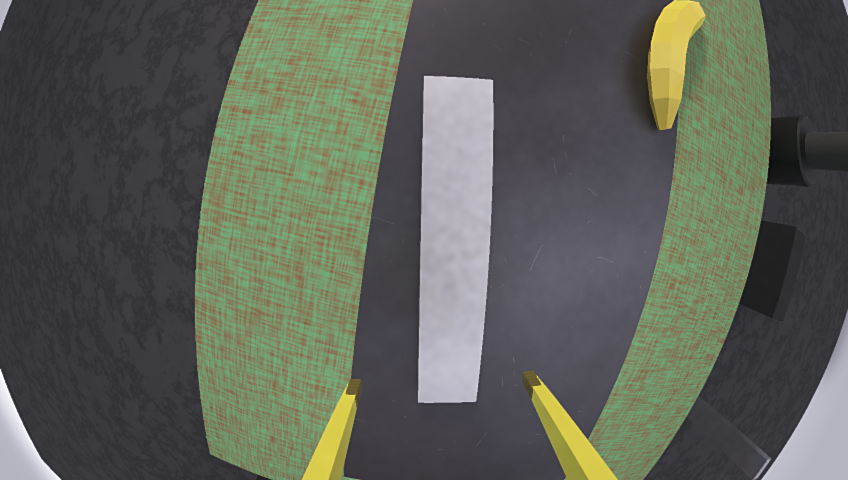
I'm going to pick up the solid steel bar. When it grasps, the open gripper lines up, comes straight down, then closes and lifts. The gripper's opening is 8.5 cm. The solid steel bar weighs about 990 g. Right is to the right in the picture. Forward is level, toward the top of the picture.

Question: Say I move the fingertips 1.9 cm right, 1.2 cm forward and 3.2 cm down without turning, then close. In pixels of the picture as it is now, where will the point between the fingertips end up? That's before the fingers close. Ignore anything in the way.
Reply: [470, 334]

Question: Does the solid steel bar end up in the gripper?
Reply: No

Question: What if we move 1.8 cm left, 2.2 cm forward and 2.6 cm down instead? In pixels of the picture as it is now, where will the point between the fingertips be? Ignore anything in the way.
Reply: [409, 326]

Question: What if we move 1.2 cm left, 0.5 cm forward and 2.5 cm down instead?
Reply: [419, 352]
